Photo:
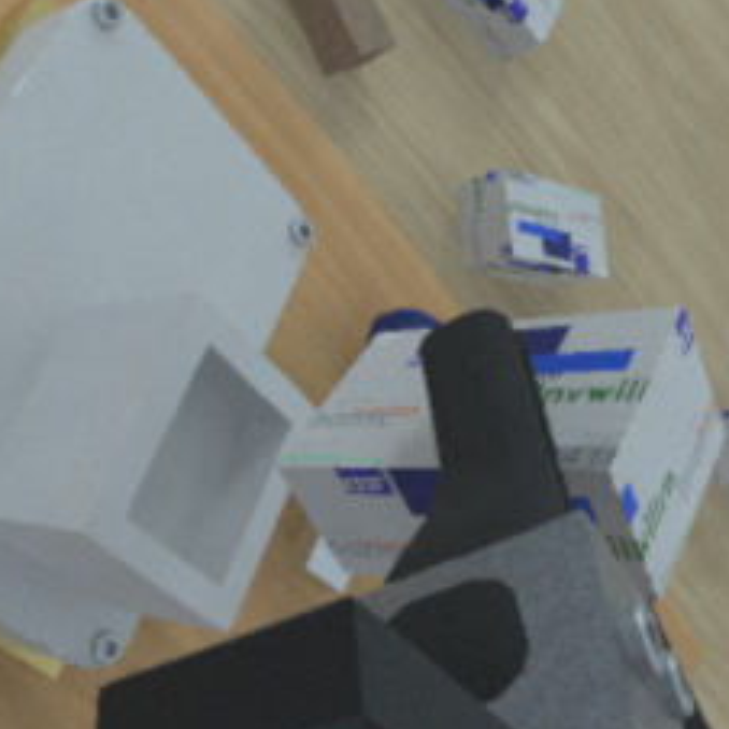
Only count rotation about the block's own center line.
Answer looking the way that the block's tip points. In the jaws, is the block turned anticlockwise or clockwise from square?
Clockwise
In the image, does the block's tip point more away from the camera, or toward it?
Away
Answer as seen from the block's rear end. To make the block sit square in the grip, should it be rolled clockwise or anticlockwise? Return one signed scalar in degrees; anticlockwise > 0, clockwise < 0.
16
